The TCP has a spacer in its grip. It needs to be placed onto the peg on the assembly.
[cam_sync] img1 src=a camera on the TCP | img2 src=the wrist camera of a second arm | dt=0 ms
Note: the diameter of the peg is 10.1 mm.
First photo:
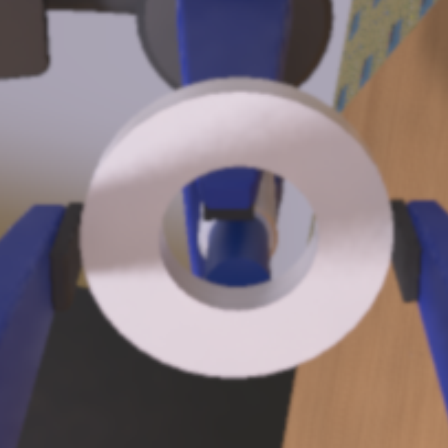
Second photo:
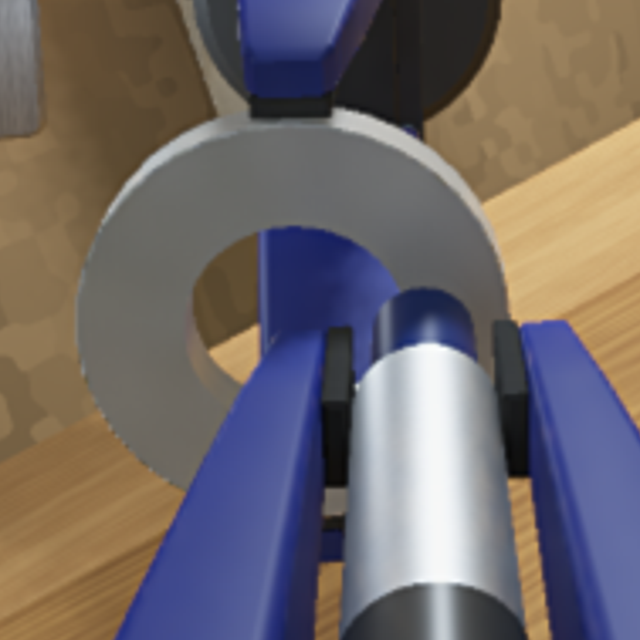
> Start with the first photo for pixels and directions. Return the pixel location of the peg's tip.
(237, 288)
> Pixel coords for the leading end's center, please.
(239, 219)
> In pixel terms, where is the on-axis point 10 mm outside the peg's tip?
(237, 320)
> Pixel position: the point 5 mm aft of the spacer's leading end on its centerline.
(239, 233)
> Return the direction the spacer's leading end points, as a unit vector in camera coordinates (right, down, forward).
[-0.12, -0.28, 0.95]
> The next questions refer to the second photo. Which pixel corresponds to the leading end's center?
(296, 329)
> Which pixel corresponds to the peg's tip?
(423, 334)
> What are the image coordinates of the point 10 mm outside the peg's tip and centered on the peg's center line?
(422, 297)
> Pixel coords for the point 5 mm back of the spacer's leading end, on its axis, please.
(299, 310)
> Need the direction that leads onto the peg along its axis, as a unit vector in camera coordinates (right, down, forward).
[0.13, 0.30, -0.95]
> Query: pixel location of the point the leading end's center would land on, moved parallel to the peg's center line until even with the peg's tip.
(294, 340)
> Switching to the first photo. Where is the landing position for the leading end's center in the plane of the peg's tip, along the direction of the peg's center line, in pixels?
(239, 211)
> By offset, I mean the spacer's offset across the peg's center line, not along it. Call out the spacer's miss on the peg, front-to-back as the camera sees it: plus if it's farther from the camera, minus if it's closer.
-12.5 mm
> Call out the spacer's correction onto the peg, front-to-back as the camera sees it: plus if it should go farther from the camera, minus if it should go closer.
+12.5 mm
